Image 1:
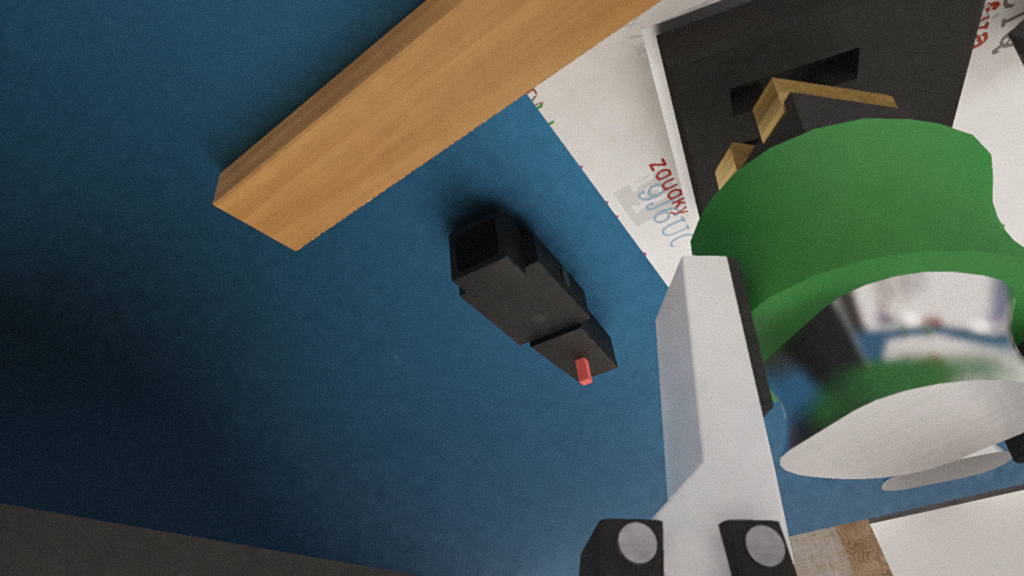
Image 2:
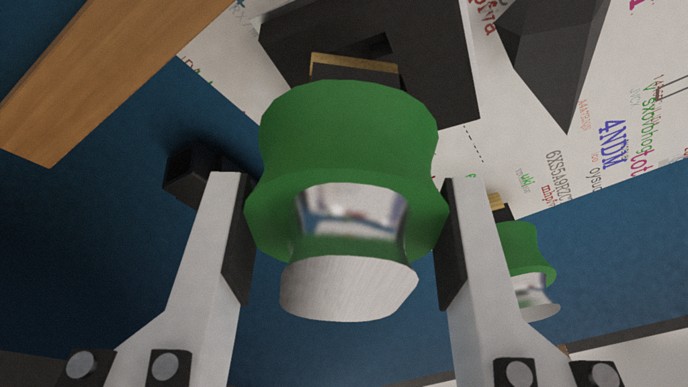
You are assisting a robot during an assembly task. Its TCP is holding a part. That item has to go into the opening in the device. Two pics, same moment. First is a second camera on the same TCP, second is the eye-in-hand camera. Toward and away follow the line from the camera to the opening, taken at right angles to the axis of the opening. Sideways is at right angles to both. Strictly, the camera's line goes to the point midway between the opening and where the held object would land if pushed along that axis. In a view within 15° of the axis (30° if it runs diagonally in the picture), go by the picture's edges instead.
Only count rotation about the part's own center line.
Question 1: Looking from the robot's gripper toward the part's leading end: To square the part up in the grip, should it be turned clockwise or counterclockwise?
counterclockwise
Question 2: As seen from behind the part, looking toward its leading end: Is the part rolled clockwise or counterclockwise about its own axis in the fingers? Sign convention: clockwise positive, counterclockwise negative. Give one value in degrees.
8
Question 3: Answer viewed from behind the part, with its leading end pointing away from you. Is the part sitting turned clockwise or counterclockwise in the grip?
clockwise
